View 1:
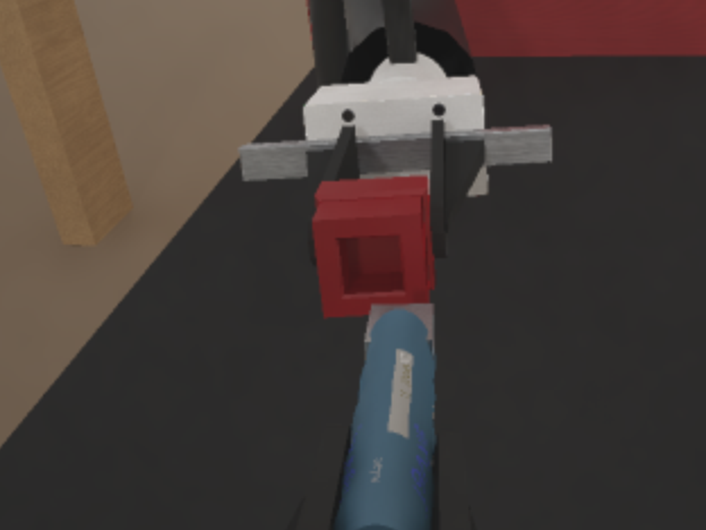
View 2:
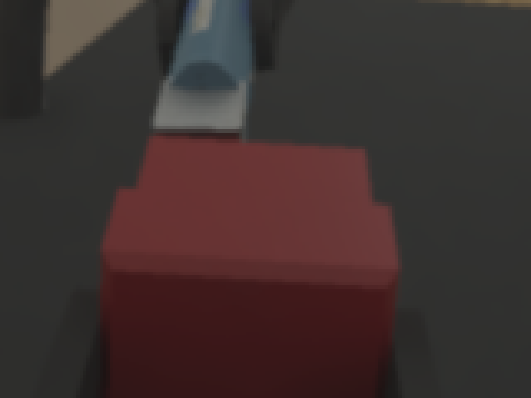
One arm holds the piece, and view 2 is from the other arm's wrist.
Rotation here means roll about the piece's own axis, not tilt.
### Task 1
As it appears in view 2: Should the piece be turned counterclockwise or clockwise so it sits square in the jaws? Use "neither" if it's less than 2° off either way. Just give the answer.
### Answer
Counterclockwise
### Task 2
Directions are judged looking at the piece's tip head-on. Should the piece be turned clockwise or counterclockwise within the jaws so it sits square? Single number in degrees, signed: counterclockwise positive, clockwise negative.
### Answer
7
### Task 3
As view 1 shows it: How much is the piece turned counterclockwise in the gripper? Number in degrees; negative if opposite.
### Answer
7
